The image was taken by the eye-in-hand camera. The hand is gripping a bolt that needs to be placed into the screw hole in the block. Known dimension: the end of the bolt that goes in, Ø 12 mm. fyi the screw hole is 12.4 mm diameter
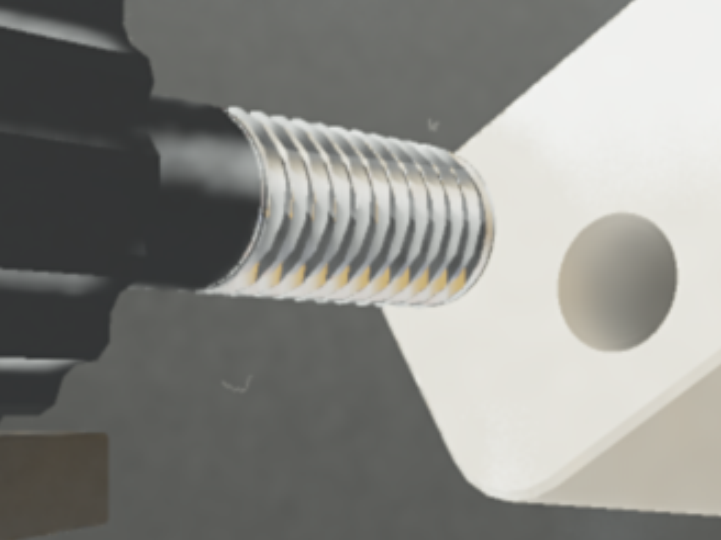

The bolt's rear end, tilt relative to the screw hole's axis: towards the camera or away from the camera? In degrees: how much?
Towards, 2 degrees
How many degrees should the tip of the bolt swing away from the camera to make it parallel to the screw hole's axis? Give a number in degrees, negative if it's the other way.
-2
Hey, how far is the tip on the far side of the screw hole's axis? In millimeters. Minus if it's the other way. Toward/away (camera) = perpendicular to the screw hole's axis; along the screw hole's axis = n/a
-0.1
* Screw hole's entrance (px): (616,282)
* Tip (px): (434,229)
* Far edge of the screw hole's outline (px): (560,266)
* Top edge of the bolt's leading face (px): (450,152)
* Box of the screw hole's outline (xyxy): [557, 212, 677, 352]
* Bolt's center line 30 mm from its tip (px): (98,185)
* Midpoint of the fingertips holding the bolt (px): (51,185)
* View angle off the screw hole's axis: 34 degrees
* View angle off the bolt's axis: 39 degrees
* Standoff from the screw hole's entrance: 24.7 mm
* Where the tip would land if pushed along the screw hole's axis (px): (618,281)
